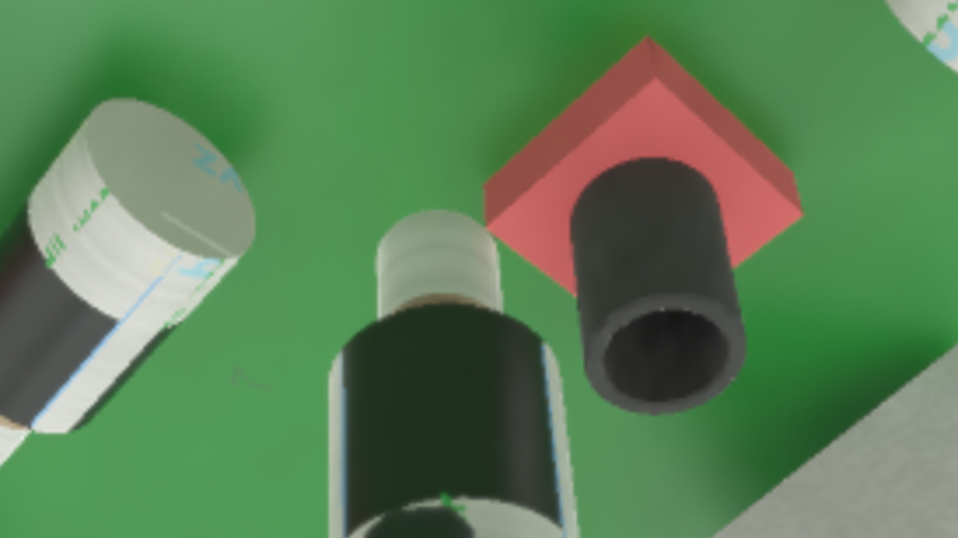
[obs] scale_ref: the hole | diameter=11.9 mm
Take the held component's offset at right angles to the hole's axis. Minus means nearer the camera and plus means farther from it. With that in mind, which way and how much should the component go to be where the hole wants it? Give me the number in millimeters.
+15.5 mm

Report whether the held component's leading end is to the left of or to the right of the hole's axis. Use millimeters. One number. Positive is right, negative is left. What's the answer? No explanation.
-20.0

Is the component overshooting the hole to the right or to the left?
left

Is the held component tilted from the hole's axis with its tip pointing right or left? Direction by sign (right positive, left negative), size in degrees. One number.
-1

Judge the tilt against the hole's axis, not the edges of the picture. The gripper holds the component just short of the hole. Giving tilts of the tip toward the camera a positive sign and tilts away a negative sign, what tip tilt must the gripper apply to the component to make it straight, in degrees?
-2°

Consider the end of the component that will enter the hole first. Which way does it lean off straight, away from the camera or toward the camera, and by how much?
Toward the camera, 2°

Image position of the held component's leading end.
[436, 256]

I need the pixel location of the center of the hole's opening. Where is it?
[665, 359]

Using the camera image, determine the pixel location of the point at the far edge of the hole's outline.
[666, 403]

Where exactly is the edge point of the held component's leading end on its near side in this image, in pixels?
[428, 210]

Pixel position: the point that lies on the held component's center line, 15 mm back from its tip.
[444, 379]

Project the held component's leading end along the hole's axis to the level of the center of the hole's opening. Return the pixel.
[436, 253]
